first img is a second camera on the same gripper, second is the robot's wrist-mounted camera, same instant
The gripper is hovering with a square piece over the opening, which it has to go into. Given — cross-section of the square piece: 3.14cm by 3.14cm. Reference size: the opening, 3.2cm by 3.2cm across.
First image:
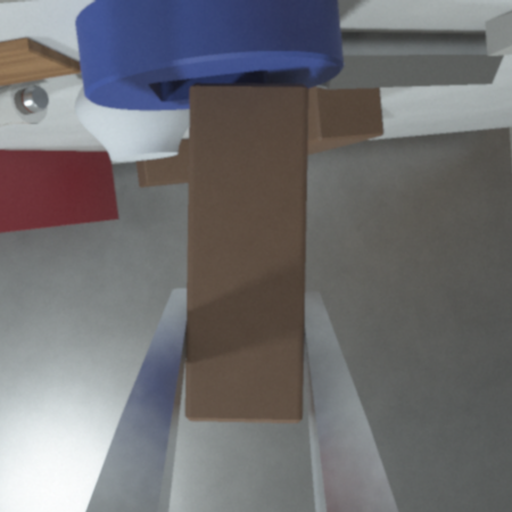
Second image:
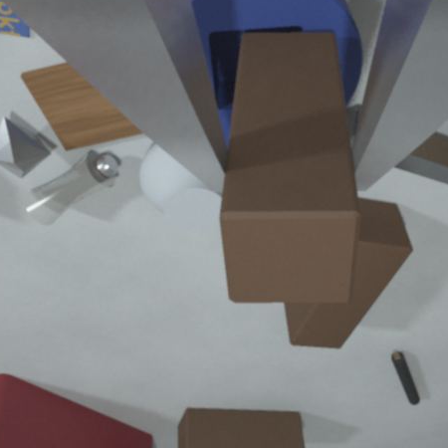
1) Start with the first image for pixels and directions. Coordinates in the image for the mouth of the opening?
(210, 87)
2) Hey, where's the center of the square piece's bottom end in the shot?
(249, 96)
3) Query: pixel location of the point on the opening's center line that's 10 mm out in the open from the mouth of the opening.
(214, 122)
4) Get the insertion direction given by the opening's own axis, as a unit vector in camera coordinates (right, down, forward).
[-0.11, -0.99, -0.10]
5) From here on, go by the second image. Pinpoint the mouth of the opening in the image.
(257, 70)
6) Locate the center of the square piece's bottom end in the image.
(289, 73)
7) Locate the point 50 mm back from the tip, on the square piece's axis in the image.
(289, 161)
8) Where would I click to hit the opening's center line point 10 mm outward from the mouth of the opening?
(260, 86)
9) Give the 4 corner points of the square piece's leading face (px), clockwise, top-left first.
(245, 34), (332, 33), (329, 108), (249, 109)
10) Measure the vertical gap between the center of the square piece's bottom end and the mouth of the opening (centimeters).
0.39 cm
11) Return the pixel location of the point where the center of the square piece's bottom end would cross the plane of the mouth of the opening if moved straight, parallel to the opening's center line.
(287, 67)
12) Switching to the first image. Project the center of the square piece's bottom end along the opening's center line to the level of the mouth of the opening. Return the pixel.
(247, 82)
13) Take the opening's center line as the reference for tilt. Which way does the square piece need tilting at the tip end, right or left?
Left
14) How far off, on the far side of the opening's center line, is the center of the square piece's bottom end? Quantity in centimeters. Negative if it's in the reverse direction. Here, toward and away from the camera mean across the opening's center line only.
-0.02
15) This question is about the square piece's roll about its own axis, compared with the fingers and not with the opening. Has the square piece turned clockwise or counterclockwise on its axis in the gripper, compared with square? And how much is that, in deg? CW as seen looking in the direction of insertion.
0 degrees
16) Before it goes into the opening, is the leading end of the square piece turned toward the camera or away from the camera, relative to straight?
away
